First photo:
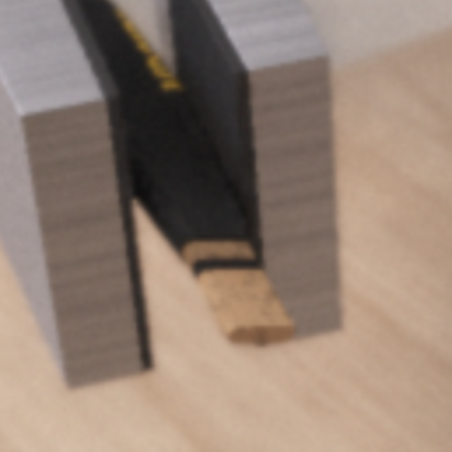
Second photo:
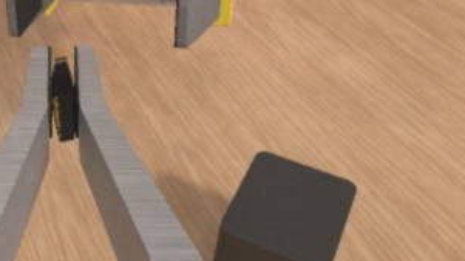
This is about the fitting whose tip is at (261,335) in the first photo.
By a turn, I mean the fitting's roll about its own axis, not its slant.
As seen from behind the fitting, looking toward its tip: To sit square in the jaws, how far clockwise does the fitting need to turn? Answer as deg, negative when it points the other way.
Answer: +13

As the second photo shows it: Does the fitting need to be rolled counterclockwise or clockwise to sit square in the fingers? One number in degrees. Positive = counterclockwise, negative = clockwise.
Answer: -13
